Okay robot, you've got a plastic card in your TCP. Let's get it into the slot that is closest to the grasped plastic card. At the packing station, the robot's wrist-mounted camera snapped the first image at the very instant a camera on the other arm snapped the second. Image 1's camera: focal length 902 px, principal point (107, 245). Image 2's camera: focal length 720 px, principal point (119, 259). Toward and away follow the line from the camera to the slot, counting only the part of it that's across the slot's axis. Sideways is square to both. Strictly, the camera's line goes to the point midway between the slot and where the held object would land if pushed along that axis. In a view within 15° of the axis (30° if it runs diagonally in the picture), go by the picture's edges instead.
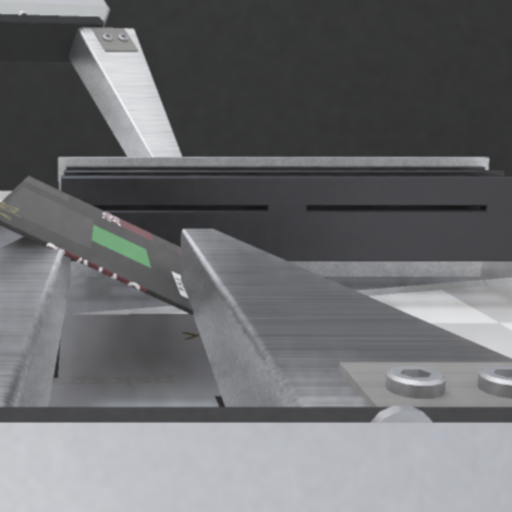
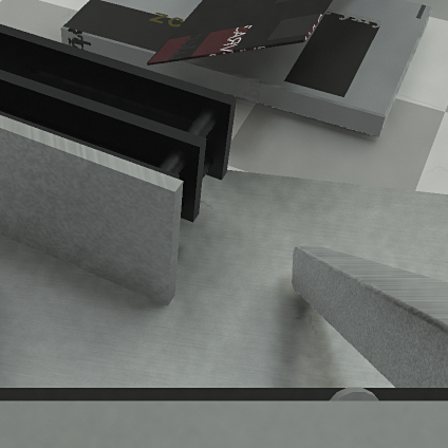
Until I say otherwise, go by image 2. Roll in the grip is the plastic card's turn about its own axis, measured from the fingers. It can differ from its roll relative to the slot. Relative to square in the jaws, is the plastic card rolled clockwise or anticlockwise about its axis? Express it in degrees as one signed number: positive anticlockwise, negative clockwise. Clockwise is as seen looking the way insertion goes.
-25

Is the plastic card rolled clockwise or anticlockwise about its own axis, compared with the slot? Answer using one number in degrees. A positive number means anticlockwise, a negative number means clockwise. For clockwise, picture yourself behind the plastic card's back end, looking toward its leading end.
-25

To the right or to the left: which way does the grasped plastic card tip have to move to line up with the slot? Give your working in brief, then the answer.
Leading end at (219, 53), slot at (117, 88)
Gap along the axis ≈ 28.4 mm
Pushed straight in, it lands at (177, 105)
Its miss has a component of 56.1 px to the right
Scale that way ≈ 3.57 px/mm
Offset = 56.1 / 3.57 = 15.7 mm
=> Left

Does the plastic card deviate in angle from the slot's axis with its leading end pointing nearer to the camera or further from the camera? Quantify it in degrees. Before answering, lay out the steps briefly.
Leading end at (219, 53)
30 mm back along its center line: (257, 5)
If it were straight, that would be at (257, 7)
The difference has a component of 1.1 px nearer to the camera
At about 2.75 px/mm, that's 1.1 / 2.75 = 0.4 mm
Its back end leans asin(0.4 / 30) = 1° that way, so its leading end points further from the camera
=> 1° further

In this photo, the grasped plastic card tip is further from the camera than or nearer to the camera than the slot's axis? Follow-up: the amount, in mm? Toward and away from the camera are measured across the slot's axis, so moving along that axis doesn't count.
10.7 mm nearer
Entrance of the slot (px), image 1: (178, 208)
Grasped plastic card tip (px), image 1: (117, 219)
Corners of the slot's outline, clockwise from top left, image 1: (91, 206), (265, 206), (265, 211), (91, 211)
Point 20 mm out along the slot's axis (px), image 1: (184, 217)
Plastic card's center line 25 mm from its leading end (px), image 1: (118, 232)
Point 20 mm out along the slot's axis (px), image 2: (150, 53)
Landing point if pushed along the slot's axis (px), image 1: (116, 205)
